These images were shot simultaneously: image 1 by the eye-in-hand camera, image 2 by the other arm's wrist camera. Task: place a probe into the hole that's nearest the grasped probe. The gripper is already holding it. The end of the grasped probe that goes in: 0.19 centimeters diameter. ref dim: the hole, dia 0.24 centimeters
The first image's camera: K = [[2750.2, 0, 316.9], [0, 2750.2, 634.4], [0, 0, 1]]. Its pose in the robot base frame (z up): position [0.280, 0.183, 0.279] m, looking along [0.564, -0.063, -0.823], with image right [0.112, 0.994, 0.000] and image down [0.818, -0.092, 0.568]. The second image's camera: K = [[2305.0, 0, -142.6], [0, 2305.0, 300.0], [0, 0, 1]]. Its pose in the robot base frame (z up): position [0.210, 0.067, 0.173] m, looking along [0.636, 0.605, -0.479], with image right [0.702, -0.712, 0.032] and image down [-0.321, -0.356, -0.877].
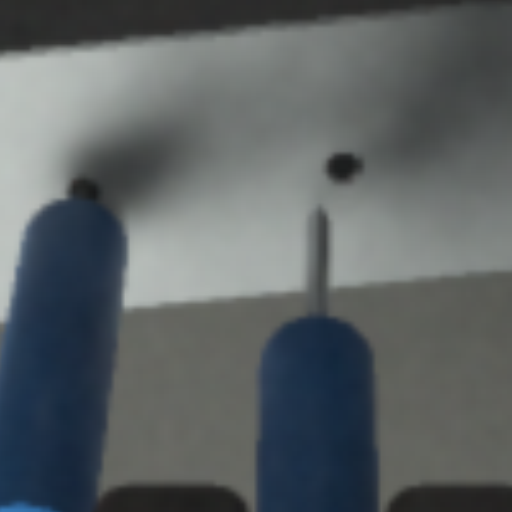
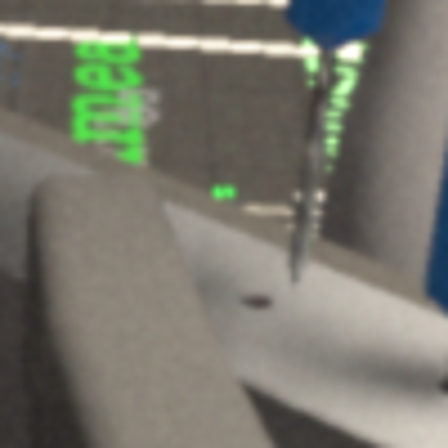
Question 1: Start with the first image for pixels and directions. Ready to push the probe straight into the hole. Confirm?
Not yet. Shift the probe 2.3 mm right and 2.7 mm closer to the camera. Then guide it straight in.
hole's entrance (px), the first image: [344, 167]
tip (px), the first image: [317, 205]
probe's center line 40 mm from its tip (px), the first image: [317, 451]
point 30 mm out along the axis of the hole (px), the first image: [347, 340]
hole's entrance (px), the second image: [256, 300]
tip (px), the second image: [294, 287]
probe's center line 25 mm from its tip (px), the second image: [328, 44]
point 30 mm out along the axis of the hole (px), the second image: [294, 7]
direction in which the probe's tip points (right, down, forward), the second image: [-0.03, 0.88, 0.48]
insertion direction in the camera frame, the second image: [-0.03, 0.88, 0.48]
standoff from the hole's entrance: 1.6 mm
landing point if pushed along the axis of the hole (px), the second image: [292, 302]
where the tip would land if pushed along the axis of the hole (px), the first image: [317, 197]
